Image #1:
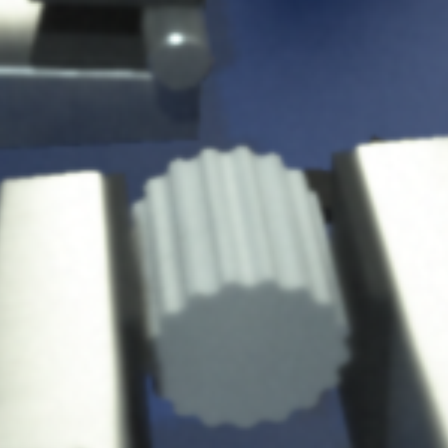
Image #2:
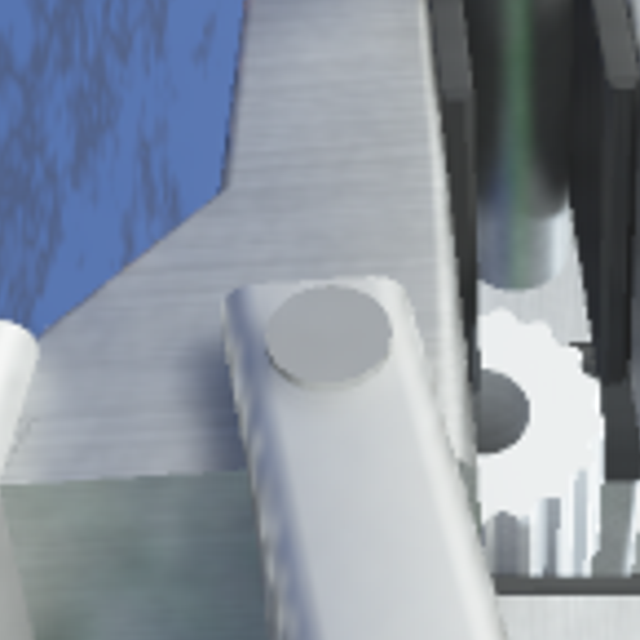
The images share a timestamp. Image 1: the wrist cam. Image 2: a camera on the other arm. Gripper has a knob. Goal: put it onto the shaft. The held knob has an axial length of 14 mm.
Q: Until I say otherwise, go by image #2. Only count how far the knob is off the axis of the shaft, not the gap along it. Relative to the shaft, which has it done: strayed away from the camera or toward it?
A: away
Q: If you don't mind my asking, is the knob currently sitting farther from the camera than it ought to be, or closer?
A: farther
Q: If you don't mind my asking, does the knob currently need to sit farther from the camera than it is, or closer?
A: closer
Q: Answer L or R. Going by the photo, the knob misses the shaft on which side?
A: L
